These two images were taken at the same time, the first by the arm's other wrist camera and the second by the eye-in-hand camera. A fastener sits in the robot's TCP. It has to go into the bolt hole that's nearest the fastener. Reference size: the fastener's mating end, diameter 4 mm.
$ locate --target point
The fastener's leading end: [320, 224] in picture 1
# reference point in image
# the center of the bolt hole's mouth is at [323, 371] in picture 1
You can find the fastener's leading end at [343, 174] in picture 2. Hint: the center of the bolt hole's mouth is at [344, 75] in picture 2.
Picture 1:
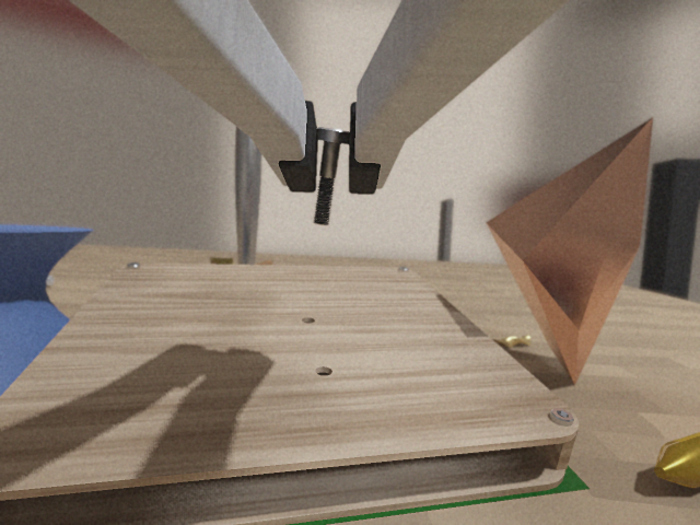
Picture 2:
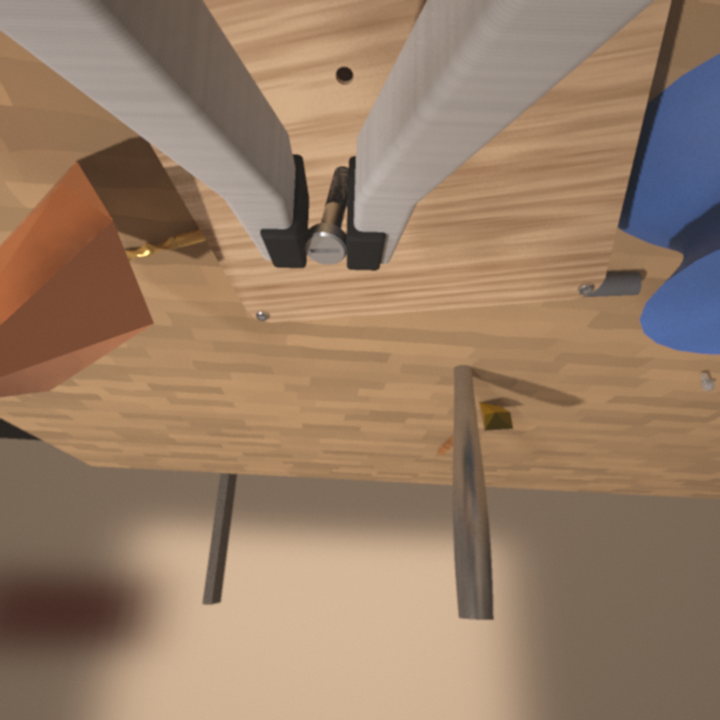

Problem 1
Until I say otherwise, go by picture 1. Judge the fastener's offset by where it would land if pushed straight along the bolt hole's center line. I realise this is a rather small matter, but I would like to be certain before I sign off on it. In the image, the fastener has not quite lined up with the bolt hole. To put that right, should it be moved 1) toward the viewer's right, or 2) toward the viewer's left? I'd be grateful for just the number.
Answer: 1
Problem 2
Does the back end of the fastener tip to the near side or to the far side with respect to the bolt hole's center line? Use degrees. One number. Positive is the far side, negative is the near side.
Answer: 1
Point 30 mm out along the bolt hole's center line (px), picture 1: [332, 260]
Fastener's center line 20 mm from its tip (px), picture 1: [333, 134]
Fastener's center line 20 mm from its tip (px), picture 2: [325, 246]
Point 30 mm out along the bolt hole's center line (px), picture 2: [331, 148]
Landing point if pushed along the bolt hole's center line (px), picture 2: [358, 76]
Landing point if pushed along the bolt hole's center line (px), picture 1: [310, 370]
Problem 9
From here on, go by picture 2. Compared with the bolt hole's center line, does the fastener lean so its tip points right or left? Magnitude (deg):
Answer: Right, 3°
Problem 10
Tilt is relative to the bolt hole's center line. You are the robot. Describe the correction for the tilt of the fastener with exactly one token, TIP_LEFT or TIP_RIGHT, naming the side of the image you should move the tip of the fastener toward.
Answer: TIP_LEFT
